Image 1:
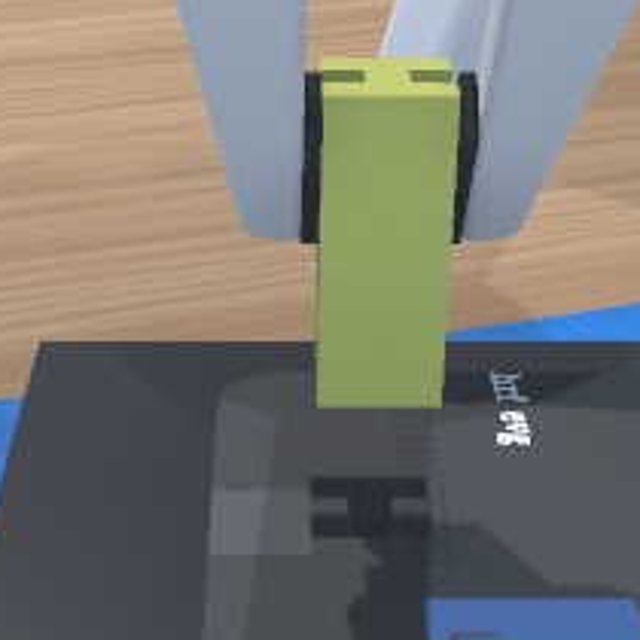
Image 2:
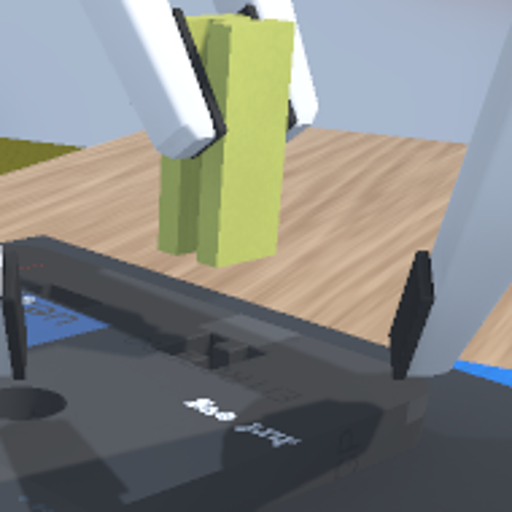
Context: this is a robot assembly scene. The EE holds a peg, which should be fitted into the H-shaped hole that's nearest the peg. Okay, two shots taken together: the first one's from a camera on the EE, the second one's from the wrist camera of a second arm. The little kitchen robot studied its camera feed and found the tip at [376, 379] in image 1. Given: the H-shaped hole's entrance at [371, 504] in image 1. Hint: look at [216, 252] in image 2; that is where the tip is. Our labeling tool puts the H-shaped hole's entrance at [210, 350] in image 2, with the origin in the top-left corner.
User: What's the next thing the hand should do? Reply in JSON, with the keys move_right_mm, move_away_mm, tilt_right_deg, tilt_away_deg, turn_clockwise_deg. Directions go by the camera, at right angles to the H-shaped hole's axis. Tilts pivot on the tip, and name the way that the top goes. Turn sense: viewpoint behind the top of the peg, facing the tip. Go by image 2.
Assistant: {"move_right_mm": 0.0, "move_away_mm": 0.0, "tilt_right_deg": 0, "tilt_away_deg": 0, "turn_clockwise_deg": 0}
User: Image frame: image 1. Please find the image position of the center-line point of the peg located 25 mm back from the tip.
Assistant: [385, 123]
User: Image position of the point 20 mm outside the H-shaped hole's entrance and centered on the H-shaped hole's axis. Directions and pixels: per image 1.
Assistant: [378, 322]
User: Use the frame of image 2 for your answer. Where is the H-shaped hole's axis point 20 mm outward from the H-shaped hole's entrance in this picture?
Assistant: [219, 207]
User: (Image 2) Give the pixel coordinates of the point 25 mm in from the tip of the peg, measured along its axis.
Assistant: [228, 55]
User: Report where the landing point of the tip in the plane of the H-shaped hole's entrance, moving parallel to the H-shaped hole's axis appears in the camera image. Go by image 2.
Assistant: [210, 350]
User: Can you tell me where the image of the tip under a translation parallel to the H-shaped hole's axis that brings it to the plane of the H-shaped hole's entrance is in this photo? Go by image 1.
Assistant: [371, 505]
